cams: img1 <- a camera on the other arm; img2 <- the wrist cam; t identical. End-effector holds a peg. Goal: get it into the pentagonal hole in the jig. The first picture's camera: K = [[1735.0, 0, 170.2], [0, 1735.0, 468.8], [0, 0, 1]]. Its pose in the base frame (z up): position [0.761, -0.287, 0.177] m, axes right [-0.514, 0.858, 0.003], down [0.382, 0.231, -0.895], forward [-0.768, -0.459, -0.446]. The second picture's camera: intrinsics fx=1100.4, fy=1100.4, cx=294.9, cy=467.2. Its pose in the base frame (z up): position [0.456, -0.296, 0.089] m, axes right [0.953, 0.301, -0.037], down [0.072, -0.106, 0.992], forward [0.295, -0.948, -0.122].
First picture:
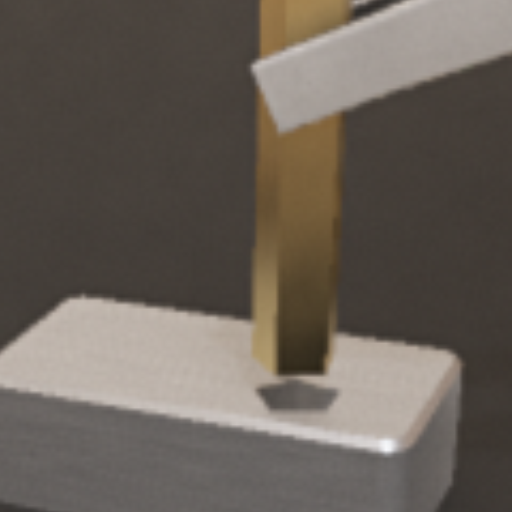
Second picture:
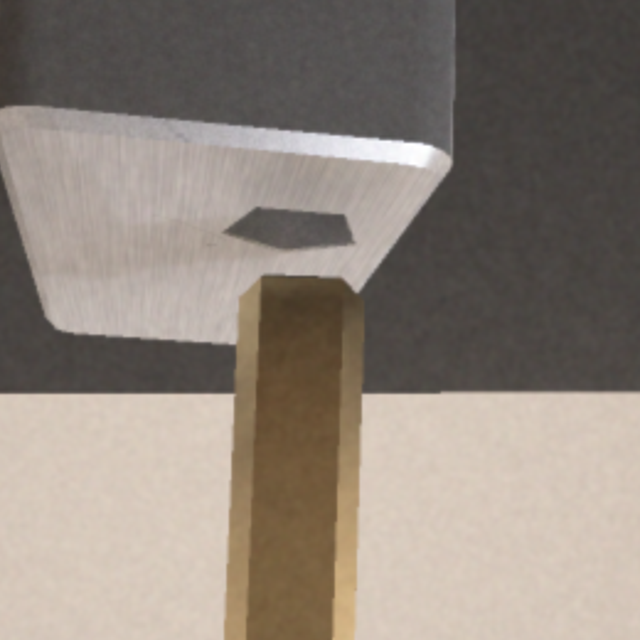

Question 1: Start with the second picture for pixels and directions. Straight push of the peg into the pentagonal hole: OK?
Not yet. Twist the peg 8° clockwise, as seen from its tail end. Shift the peg 1 mm left. Then push it straight in.
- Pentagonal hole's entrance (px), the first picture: (297, 395)
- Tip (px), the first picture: (295, 363)
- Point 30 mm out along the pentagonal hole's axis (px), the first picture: (303, 243)
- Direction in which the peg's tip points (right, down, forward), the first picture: [0.00, 0.89, 0.45]
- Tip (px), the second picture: (302, 290)
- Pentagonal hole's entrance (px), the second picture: (292, 231)
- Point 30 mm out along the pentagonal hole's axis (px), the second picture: (282, 476)
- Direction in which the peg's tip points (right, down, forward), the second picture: [0.04, -0.99, 0.12]
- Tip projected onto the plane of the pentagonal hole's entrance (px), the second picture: (304, 233)
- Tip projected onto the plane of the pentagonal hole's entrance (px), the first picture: (293, 398)
